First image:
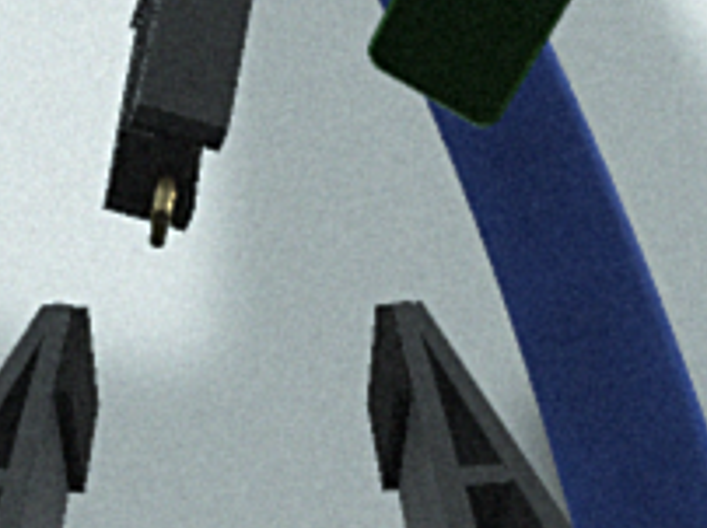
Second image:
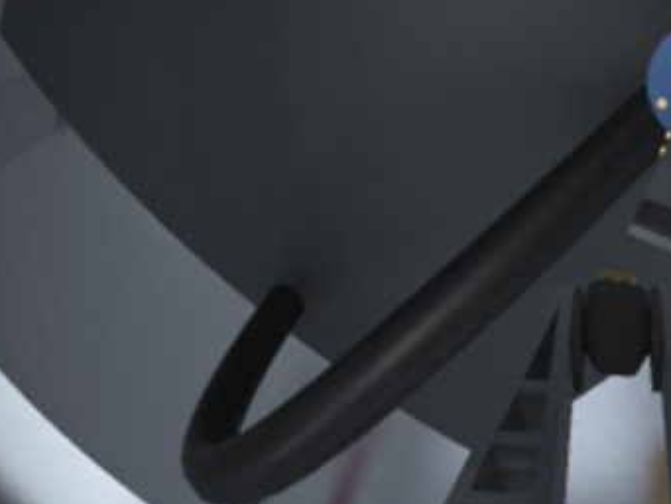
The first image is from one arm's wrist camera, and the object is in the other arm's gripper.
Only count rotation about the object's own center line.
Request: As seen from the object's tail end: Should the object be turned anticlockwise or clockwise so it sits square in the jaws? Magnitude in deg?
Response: anticlockwise, 10 degrees
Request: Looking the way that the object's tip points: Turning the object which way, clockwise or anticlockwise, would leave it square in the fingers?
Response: anticlockwise
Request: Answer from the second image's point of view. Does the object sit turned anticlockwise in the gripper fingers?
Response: no
